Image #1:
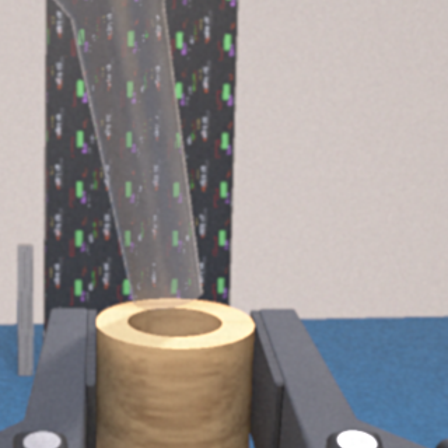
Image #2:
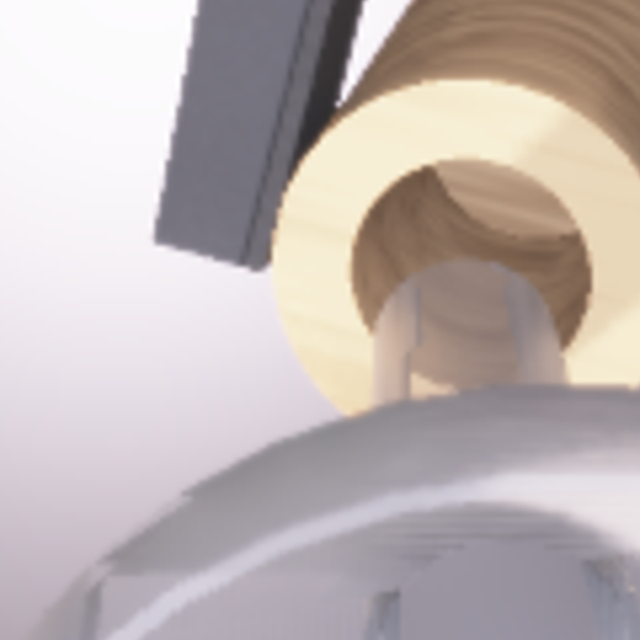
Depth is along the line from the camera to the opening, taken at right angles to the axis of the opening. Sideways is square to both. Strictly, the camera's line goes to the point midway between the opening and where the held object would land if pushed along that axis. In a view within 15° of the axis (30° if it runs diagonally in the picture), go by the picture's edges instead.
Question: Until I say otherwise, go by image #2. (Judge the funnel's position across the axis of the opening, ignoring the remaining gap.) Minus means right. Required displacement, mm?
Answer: 1.5 mm
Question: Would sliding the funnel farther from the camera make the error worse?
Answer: Yes
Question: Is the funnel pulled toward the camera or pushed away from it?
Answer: pushed
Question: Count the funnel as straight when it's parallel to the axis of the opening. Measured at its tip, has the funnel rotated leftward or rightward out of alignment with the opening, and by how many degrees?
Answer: Leftward, 10°
